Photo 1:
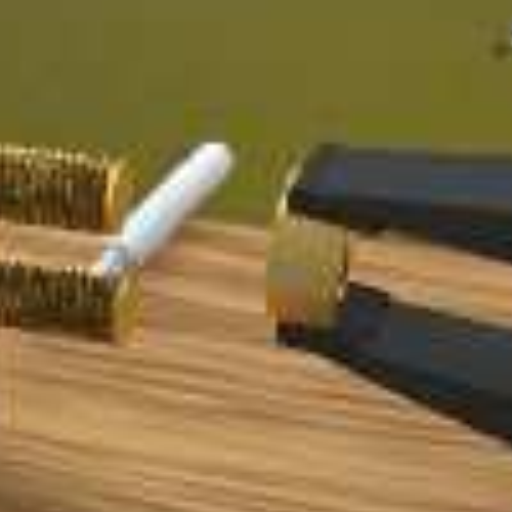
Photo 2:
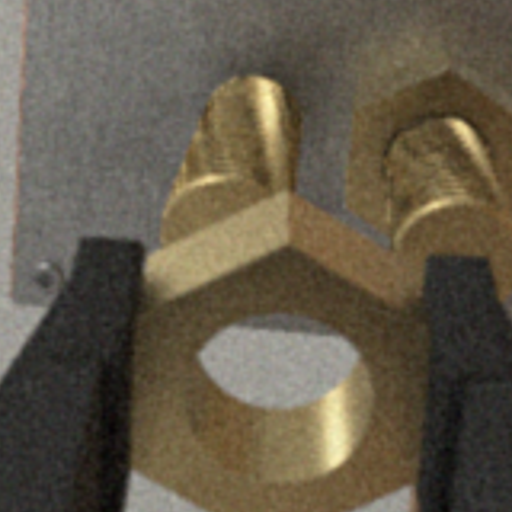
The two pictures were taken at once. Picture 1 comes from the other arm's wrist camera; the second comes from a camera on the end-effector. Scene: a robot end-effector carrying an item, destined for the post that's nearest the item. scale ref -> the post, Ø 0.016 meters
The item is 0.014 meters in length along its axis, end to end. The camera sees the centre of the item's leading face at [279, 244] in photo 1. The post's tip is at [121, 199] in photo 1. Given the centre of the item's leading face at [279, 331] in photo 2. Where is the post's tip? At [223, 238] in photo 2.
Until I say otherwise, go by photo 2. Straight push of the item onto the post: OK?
No. Tilt the item's tail end 3 degrees left, pivoting on its leading end. Move the item 7.6 mm left and 3.7 mm away from the camera. Then guide it straight on.

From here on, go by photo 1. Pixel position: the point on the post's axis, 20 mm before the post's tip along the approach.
[219, 211]

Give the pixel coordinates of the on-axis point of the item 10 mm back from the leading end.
[329, 253]

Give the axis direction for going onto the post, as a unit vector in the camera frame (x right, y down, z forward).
[-0.96, -0.09, 0.27]

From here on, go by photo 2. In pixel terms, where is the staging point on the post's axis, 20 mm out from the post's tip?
[207, 304]

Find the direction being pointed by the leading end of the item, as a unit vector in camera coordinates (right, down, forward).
[-0.01, -0.25, 0.97]

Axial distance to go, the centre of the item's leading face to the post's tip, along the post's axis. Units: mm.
31.5 mm

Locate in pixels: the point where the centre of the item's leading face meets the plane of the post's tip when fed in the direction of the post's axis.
[292, 221]

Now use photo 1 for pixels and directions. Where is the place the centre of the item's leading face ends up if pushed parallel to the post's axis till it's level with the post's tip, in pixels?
[127, 225]
